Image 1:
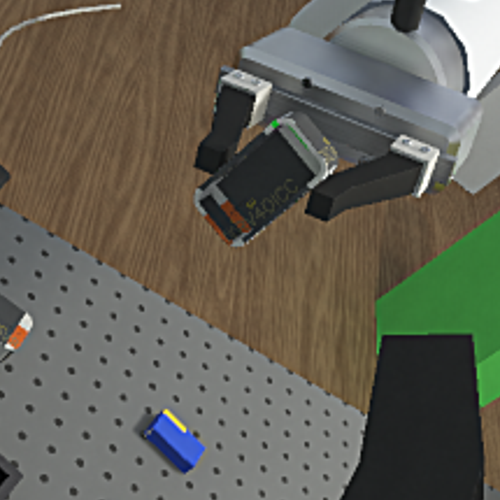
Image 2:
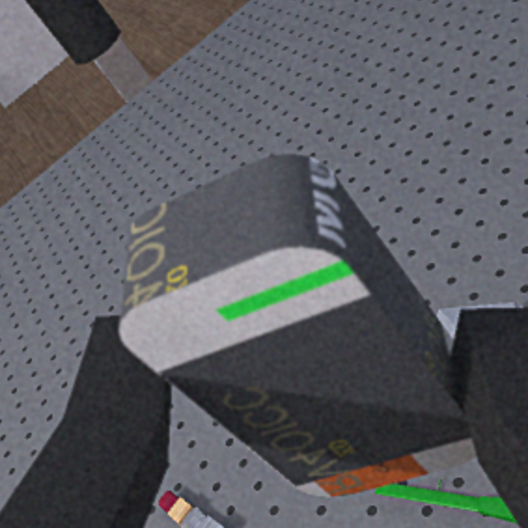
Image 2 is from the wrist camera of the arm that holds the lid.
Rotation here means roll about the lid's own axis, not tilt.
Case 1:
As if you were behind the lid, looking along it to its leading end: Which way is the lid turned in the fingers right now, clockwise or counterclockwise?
counterclockwise
